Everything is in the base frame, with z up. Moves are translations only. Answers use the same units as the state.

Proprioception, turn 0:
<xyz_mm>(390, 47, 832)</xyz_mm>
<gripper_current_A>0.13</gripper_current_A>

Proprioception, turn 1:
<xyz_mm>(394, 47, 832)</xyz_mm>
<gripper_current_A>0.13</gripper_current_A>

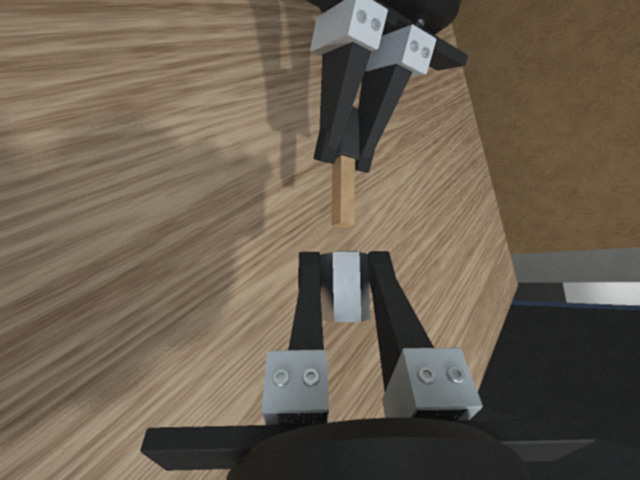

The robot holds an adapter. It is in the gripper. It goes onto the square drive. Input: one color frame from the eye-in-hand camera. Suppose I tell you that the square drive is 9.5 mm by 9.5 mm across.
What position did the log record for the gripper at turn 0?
(390, 47, 832)

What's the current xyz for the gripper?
(394, 47, 832)

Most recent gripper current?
0.13 A
